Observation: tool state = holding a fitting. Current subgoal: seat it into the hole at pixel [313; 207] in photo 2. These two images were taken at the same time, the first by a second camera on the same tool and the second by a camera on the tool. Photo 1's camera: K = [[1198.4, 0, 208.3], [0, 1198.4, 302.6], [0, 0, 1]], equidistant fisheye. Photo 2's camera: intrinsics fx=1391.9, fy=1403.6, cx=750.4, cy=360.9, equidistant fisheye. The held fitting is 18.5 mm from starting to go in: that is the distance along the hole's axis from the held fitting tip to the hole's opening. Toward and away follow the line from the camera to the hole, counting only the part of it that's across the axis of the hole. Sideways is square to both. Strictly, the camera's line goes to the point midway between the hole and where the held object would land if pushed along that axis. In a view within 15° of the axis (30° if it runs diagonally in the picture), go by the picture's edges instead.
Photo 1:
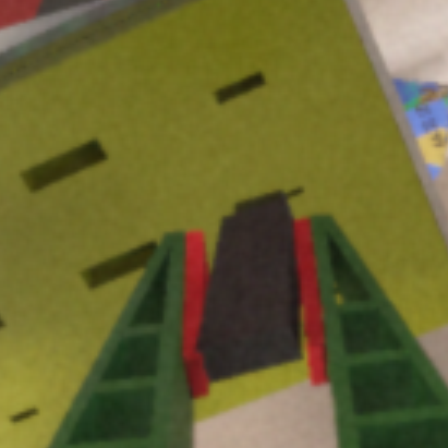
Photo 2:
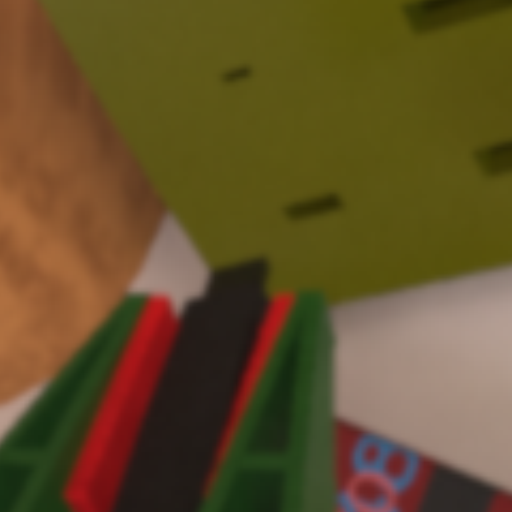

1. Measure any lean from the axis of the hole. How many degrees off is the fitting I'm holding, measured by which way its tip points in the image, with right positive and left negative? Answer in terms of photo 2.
-6°

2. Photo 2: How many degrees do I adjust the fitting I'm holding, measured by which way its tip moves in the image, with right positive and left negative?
6°

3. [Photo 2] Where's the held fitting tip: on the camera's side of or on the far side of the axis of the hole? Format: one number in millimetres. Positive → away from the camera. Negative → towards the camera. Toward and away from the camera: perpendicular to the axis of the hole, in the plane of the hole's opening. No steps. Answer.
-5.8

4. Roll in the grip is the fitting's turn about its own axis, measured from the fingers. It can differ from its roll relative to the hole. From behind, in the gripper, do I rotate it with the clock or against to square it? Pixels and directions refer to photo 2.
with

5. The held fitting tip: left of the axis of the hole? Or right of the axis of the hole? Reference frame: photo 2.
left

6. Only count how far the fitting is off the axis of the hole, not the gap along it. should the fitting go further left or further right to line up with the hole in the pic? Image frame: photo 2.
further right

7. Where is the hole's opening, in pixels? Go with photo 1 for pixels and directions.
(239, 88)

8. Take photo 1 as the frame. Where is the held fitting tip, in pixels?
(260, 199)

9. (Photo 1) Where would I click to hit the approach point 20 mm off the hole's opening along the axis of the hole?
(250, 154)

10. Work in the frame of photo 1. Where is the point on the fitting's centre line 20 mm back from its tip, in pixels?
(254, 286)

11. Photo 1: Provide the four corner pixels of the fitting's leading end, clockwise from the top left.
(234, 202), (283, 188), (286, 196), (238, 210)

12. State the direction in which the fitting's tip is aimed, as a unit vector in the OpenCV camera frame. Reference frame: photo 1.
[0.07, -0.55, 0.83]

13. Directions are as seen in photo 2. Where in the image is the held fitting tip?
(240, 267)

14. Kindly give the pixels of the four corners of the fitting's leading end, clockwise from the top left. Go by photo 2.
(210, 270), (266, 255), (271, 264), (216, 279)

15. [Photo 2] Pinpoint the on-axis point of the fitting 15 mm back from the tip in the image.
(208, 379)

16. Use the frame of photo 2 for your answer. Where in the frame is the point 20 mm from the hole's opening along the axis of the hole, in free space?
(257, 333)

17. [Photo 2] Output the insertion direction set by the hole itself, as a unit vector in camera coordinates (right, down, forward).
[0.05, -0.69, 0.72]

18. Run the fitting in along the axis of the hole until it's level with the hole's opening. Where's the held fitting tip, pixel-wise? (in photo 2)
(296, 154)

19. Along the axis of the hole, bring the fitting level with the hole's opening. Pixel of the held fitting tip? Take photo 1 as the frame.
(249, 135)

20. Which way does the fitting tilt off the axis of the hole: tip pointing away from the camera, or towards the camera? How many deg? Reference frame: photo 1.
1° away

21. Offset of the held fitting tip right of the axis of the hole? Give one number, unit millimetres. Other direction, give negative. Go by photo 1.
+0.3

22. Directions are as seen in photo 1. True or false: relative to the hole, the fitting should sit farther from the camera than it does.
False
